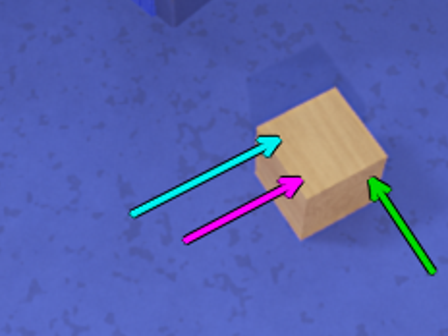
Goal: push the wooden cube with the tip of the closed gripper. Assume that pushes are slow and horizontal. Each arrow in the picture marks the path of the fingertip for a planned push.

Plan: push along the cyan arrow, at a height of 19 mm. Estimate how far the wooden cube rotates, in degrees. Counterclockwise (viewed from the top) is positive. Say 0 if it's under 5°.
-14

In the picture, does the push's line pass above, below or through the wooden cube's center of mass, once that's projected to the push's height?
Above it

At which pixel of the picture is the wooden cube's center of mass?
(317, 165)

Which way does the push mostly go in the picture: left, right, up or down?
right

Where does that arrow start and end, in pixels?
From (133, 213) to (277, 140)
